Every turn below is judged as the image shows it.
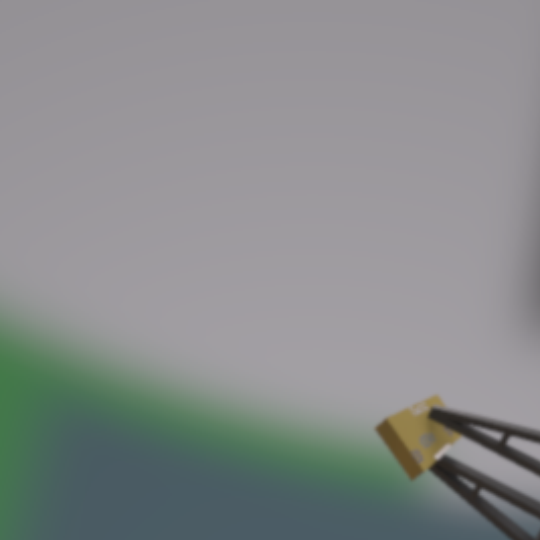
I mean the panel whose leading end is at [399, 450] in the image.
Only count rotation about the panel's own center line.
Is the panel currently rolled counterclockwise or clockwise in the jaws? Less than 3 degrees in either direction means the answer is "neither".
Clockwise
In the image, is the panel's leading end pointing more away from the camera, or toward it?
Toward
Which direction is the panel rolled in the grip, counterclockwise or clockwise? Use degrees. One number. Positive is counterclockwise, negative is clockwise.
-26
